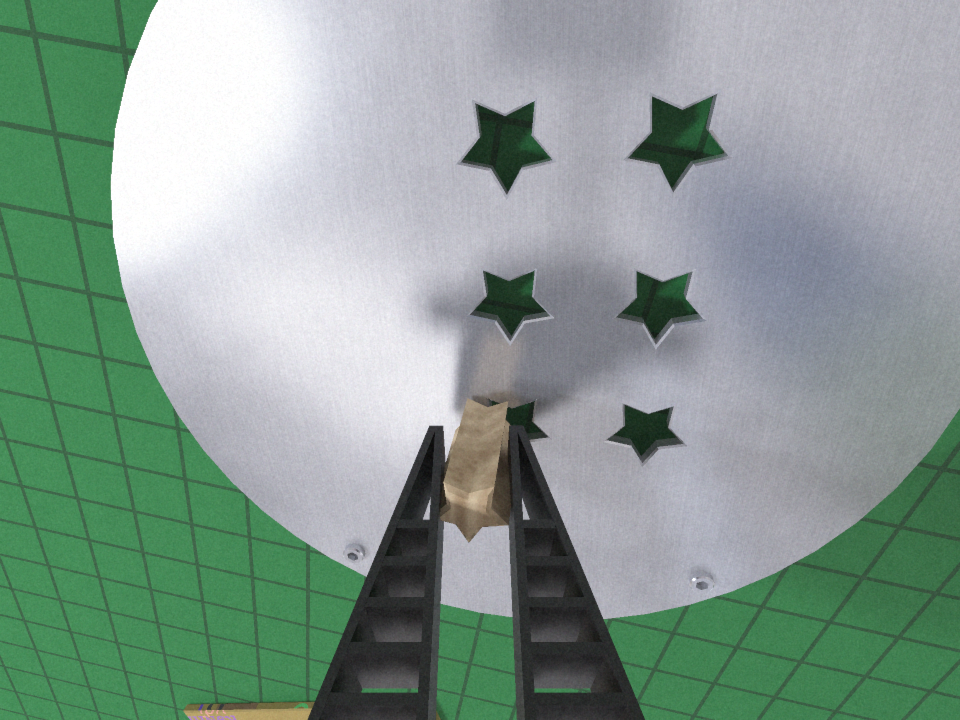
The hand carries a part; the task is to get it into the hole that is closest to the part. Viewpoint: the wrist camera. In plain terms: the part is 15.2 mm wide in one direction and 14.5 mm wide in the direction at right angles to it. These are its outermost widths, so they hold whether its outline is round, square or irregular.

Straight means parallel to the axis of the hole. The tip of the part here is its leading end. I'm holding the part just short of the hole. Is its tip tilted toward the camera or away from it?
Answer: Away from the camera.
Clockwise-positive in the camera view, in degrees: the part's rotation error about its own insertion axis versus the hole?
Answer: 3°
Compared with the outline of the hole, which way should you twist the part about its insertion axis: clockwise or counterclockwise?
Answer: Twist it counterclockwise.
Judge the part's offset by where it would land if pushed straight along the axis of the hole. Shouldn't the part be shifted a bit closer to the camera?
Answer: No
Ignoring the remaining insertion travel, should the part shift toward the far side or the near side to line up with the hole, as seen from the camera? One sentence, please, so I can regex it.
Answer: It should shift toward the far side.
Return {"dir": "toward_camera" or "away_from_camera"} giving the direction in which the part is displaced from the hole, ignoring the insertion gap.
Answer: {"dir": "toward_camera"}
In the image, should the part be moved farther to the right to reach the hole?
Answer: Yes
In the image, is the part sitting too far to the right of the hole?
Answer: No
